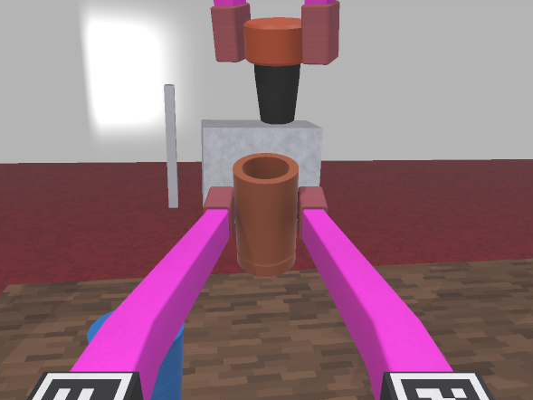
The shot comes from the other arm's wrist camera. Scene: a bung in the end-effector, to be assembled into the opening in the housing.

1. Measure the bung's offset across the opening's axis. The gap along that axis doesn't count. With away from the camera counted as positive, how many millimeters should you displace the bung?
-19.7 mm

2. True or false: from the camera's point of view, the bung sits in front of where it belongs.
False

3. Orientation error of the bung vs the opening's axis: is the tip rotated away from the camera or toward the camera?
Toward

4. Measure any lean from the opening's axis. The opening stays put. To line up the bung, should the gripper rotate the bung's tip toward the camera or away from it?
Rotate the tip 3.0° away from the camera.

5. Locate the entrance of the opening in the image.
[265, 167]

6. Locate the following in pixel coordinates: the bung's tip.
[277, 118]

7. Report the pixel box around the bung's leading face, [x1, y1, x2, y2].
[260, 113, 294, 124]

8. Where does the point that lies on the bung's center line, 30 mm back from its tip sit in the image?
[277, 35]

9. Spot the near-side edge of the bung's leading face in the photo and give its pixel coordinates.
[277, 124]

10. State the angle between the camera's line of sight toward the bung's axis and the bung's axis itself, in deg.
71.3°

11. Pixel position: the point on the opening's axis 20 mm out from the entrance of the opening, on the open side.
[265, 113]

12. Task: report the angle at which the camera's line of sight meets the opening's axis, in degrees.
62.2°

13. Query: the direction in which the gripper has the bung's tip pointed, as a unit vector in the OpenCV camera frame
[0.01, 0.87, 0.50]

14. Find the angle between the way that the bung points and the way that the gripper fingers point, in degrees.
2.4°

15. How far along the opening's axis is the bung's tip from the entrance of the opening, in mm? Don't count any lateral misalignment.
10.4 mm

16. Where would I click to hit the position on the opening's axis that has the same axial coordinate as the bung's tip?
[265, 140]

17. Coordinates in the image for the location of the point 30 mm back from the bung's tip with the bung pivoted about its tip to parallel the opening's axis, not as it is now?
[278, 36]

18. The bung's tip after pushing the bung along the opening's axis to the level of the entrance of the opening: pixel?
[277, 144]
